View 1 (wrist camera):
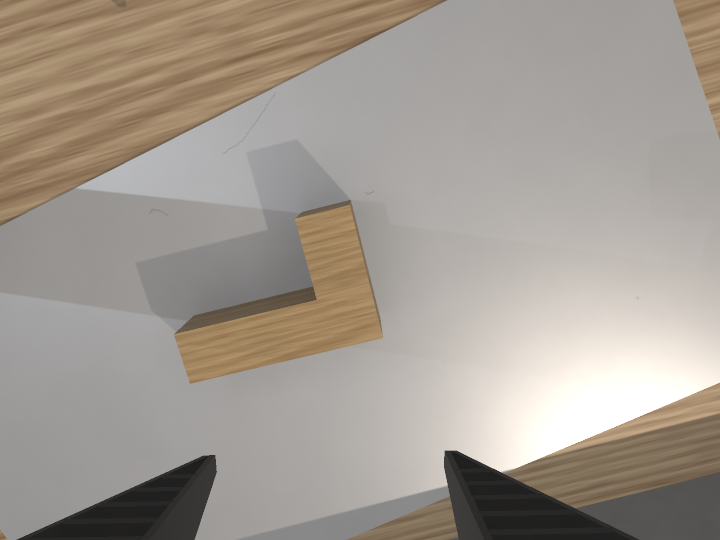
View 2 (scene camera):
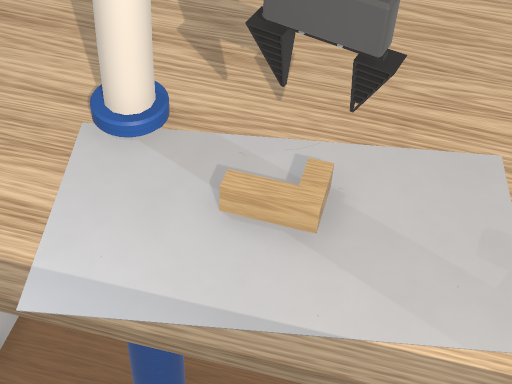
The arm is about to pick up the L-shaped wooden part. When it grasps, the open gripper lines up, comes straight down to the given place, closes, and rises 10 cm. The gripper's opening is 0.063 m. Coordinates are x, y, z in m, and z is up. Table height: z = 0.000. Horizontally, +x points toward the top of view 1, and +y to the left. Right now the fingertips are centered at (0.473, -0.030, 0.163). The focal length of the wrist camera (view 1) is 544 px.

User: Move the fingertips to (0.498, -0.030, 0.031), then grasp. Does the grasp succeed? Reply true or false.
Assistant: true

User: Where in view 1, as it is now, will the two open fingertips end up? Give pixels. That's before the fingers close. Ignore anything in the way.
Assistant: (280, 277) and (405, 274)

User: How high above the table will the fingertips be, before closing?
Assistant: 0.031 m

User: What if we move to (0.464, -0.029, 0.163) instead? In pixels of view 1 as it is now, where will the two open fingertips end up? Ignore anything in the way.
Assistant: (215, 494) and (440, 490)

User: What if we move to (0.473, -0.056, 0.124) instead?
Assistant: (319, 402) and (500, 398)

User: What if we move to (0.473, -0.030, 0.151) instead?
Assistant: (226, 442) and (438, 438)

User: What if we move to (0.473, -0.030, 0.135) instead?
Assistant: (238, 416) and (431, 412)
